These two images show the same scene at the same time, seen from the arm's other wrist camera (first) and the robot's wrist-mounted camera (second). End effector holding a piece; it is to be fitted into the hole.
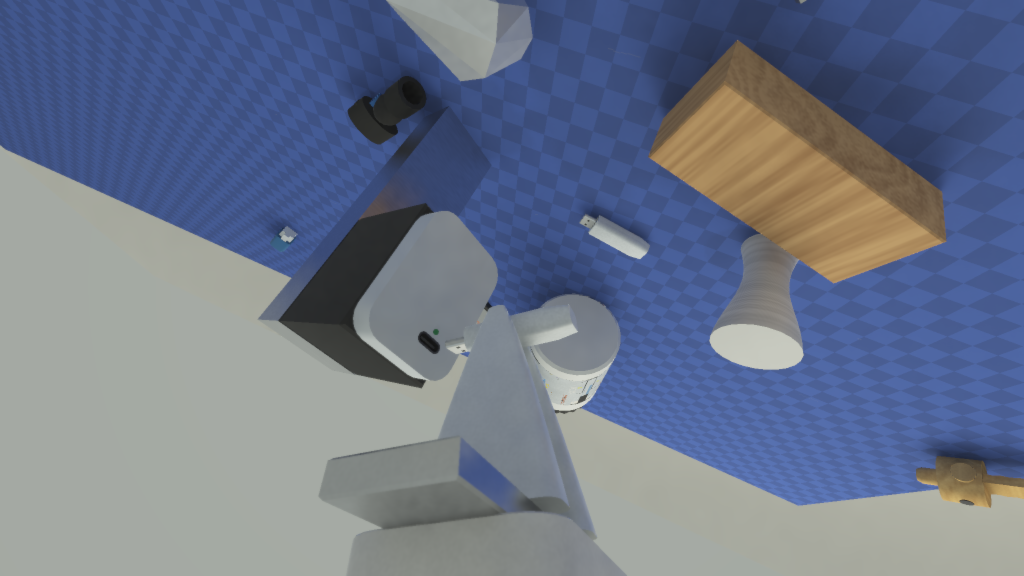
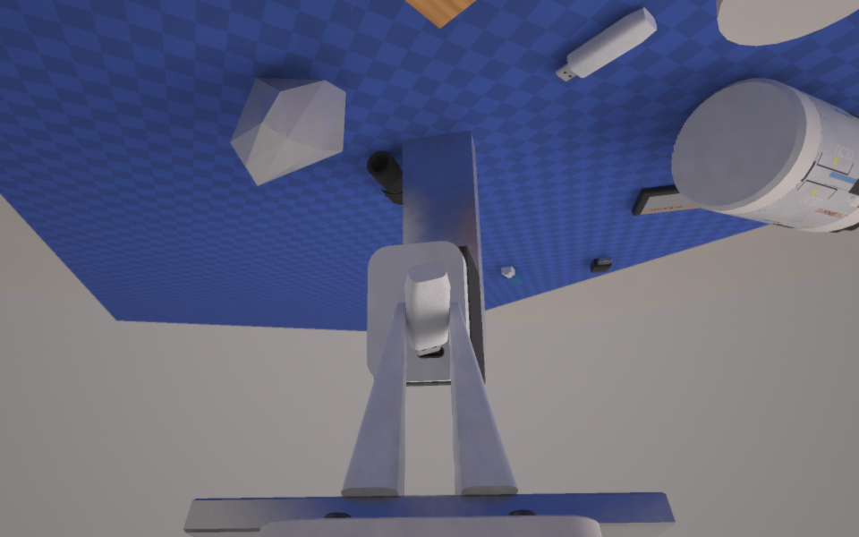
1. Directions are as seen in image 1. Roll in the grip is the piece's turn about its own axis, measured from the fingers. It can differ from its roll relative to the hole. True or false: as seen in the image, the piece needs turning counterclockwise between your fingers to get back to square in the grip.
False
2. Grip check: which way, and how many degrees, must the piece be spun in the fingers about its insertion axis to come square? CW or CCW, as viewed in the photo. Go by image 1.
CW 16°
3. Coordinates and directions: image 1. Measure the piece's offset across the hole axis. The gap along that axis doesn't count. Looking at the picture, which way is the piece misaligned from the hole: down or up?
Down
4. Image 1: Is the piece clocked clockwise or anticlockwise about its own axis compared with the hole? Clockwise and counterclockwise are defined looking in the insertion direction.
Anticlockwise
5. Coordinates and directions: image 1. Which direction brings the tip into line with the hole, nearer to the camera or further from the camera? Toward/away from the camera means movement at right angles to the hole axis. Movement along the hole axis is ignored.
Nearer
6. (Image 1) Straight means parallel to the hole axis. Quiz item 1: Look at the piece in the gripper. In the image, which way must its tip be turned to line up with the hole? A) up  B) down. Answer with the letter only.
A
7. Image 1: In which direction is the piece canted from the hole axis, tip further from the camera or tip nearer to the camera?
Nearer
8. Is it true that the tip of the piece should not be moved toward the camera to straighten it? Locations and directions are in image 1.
Yes
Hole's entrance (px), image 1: (429, 342)
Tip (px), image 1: (450, 347)
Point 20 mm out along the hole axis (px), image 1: (472, 346)
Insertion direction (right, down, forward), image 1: [-0.74, 0.03, 0.67]
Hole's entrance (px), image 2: (430, 352)
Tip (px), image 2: (428, 350)
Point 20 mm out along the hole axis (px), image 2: (416, 346)
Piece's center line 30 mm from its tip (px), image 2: (427, 291)
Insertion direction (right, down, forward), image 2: [0.21, 0.26, 0.94]
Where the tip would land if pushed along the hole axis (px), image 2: (434, 352)
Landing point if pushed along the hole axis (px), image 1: (431, 345)
